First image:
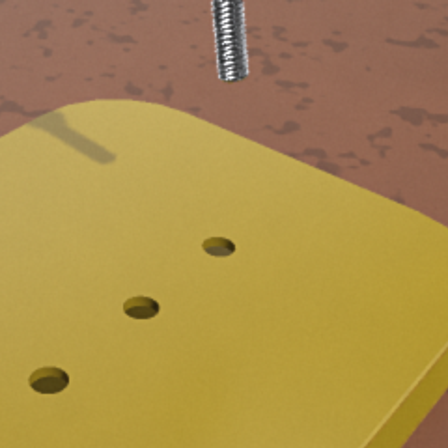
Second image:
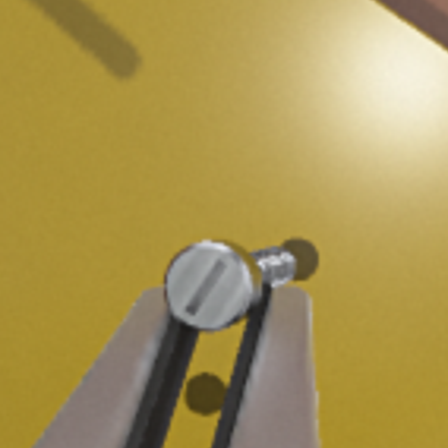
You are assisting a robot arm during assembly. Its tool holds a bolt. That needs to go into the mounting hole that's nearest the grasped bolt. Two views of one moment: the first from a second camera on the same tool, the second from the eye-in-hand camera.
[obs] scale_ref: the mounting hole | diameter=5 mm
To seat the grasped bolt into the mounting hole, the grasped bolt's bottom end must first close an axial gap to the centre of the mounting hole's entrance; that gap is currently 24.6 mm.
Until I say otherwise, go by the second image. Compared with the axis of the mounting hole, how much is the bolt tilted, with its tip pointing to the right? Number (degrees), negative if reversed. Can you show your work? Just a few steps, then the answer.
Tip at [276, 266]
20 mm back along its center line: [214, 285]
If it were straight, that would be at [256, 294]
The difference has a component of 42.3 px to the left
At about 11.96 px/mm, that's 42.3 / 11.96 = 3.5 mm
Its tail end leans asin(3.5 / 20) = 10° that way, so its tip points to the right
Final answer: 10
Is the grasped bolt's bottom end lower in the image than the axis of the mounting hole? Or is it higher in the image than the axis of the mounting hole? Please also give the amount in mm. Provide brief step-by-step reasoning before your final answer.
Tip at [276, 266], mounting hole at [296, 259]
Gap along the axis ≈ 24.6 mm
Pushed straight in, it lands at [295, 240]
Its miss has a component of 19.8 px toward the top of the picture
Scale that way ≈ 8.81 px/mm
Offset = 19.8 / 8.81 = 2.2 mm
Final answer: higher, 2.2 mm
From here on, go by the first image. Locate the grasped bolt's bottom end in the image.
[233, 76]
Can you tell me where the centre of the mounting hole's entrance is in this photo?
[218, 246]
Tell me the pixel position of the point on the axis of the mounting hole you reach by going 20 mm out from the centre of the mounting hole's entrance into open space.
[231, 118]
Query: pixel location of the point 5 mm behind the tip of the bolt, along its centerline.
[230, 37]
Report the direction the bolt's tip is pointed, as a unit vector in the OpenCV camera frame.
[0.09, 0.70, 0.71]
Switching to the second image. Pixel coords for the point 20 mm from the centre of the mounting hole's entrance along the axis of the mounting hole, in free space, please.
[282, 282]
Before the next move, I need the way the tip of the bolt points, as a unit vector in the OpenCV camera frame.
[0.09, -0.06, 0.99]
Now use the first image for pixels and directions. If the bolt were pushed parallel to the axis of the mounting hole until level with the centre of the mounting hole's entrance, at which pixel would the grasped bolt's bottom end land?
[217, 237]
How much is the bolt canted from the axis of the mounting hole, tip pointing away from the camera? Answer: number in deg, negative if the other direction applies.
-2
